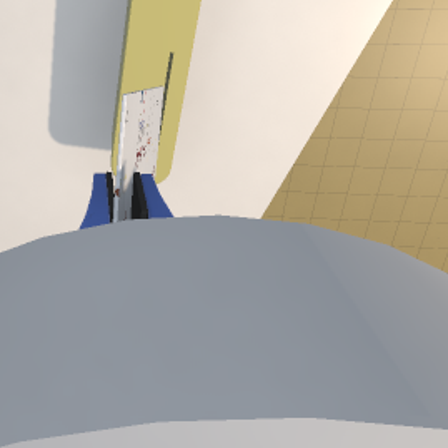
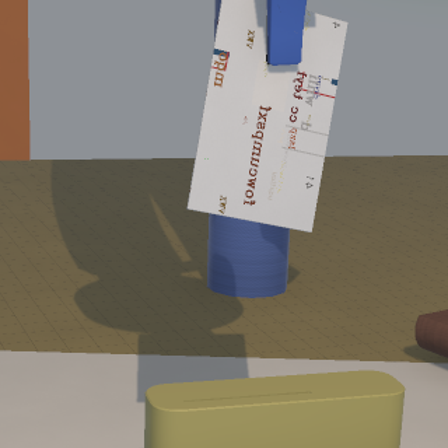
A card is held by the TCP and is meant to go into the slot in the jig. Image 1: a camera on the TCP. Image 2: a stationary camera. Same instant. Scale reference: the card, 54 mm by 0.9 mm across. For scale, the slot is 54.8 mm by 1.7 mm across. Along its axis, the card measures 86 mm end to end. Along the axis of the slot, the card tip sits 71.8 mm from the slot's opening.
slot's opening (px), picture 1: (162, 110)
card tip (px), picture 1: (155, 162)
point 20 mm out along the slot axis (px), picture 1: (166, 122)
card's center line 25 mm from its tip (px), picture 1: (147, 174)
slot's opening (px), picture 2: (248, 396)
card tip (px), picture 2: (250, 221)
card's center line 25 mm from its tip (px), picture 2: (261, 158)
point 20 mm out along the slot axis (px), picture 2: (250, 350)
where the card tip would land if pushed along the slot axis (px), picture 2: (243, 389)
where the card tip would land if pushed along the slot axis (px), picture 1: (145, 108)
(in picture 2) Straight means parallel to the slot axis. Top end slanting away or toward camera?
away
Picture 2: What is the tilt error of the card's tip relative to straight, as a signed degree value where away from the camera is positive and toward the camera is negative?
-14.1°
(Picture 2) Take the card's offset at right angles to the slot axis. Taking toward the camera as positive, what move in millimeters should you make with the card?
8 mm
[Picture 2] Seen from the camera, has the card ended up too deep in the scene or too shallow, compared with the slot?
Too deep
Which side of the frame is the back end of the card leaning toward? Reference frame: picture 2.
Right
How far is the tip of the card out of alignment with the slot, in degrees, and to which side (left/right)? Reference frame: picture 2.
7.1 degrees, left
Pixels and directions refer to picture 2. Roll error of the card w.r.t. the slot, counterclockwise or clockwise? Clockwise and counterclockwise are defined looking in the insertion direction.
counterclockwise
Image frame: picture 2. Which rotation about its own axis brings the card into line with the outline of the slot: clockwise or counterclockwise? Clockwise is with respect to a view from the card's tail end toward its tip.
clockwise
